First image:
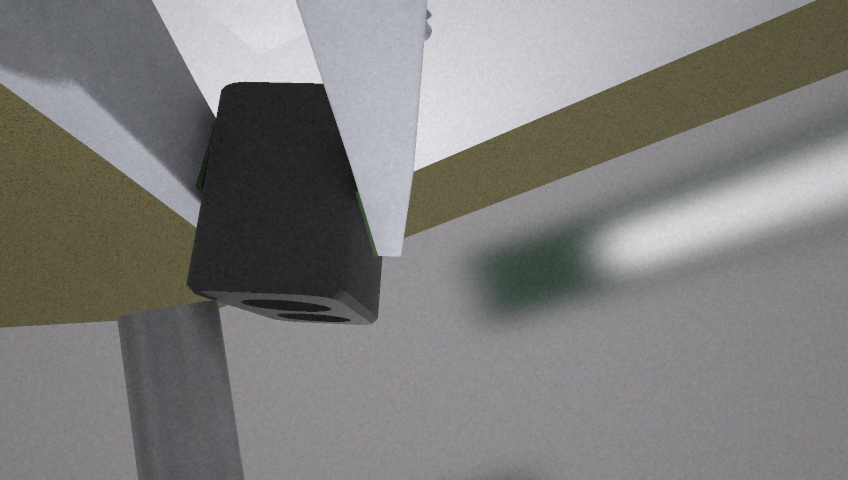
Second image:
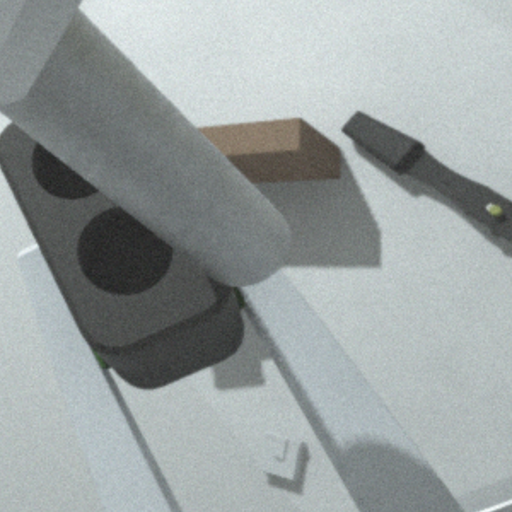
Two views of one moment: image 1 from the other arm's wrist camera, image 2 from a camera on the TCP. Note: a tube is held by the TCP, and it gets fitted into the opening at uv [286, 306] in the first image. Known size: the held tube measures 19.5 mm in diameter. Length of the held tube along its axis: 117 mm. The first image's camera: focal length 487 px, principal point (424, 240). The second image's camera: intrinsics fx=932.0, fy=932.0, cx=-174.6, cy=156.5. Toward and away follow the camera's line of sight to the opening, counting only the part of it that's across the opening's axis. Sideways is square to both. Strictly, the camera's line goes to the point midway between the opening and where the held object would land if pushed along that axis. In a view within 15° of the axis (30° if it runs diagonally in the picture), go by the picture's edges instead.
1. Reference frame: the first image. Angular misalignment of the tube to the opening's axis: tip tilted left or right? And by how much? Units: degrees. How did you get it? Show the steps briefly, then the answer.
Tip at (169, 308)
30 mm back along its center line: (189, 449)
If it were straight, that would be at (141, 457)
The difference has a component of 45.1 px right
At about 5.38 px/mm, that's 45.1 / 5.38 = 8.4 mm
Its rear end leans asin(8.4 / 30) = 16° that way, so its tip points left
Answer: left, 16°
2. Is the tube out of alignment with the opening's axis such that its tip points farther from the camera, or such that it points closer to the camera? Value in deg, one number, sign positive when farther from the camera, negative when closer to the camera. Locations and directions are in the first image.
-4
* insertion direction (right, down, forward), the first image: [0.05, -0.96, 0.26]
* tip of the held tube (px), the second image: (241, 242)
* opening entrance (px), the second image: (124, 249)
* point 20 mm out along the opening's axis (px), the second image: (107, 222)
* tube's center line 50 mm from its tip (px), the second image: (136, 148)
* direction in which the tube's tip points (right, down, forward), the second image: [0.66, 0.39, 0.64]
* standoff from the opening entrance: 3.0 mm
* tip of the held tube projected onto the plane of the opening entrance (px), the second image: (242, 246)
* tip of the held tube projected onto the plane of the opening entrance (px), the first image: (172, 295)
